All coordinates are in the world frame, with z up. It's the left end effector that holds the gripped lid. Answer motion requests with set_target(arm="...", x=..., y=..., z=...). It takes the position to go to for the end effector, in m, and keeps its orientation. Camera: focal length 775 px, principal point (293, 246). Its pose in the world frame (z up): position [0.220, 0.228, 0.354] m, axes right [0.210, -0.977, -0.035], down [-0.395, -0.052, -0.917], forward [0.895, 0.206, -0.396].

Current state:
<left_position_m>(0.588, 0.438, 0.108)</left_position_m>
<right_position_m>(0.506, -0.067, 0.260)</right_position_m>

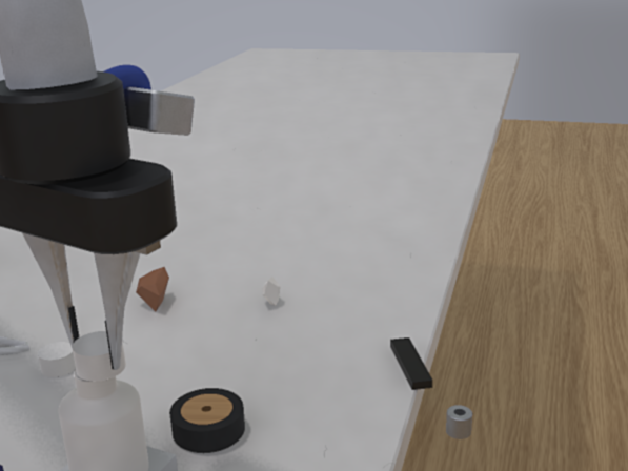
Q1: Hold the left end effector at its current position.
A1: set_target(arm="left", x=0.588, y=0.438, z=0.108)
